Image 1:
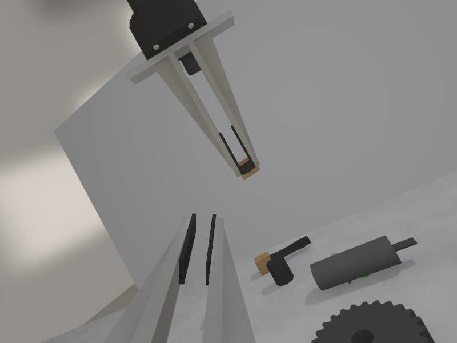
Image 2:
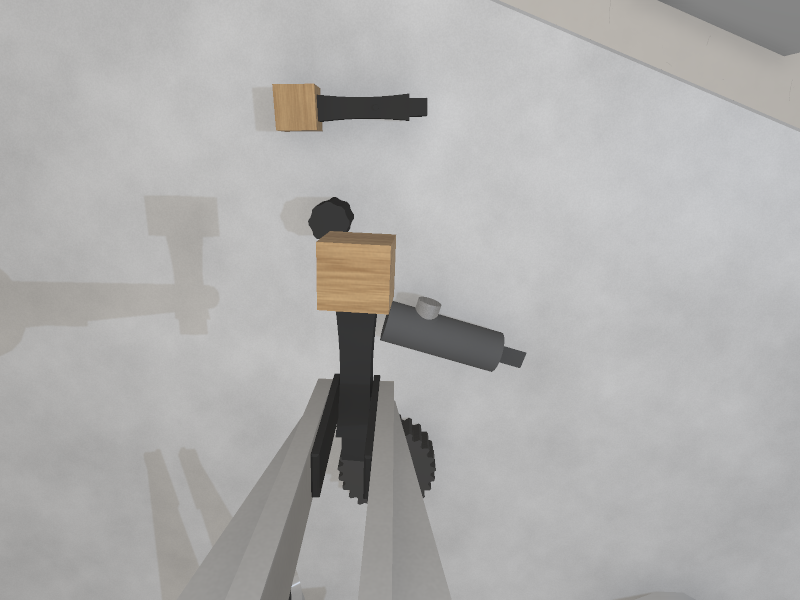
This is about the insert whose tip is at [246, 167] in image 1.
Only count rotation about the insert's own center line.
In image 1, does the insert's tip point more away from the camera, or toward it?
Toward

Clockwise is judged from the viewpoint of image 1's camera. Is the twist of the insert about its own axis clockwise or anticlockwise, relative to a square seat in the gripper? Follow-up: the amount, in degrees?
4° anticlockwise

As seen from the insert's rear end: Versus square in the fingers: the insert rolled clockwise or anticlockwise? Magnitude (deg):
4° clockwise
